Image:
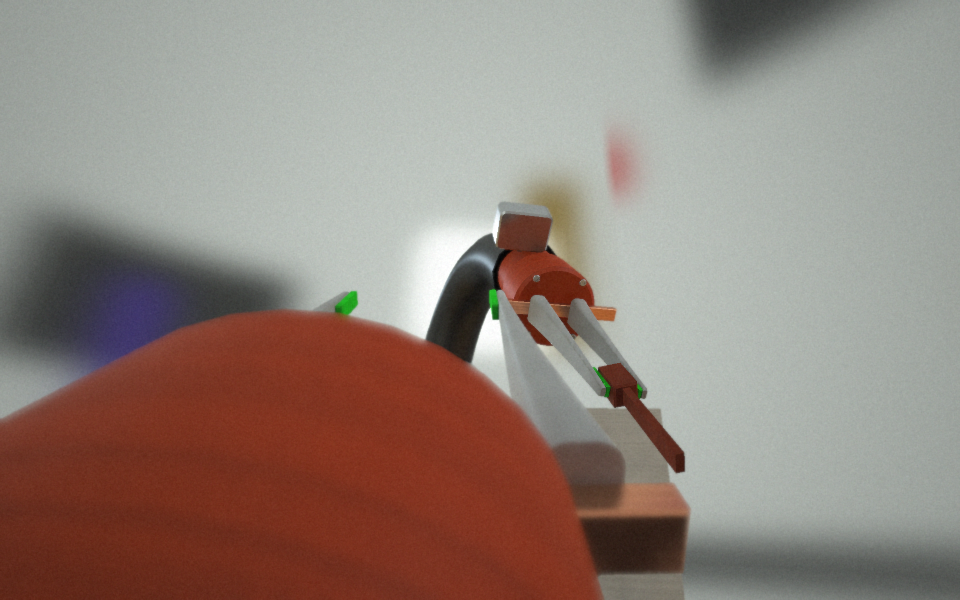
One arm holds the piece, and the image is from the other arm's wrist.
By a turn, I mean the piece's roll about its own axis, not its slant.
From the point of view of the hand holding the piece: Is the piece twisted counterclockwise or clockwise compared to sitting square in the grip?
Clockwise
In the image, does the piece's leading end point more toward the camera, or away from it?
Toward
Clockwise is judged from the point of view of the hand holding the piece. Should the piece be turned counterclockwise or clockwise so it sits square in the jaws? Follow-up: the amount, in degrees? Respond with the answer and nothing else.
15.9° counterclockwise
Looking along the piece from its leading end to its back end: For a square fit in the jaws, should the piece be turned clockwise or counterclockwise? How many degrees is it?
15.9° clockwise
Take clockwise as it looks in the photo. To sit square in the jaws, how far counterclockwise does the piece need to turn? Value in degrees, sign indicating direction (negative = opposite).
-15.9
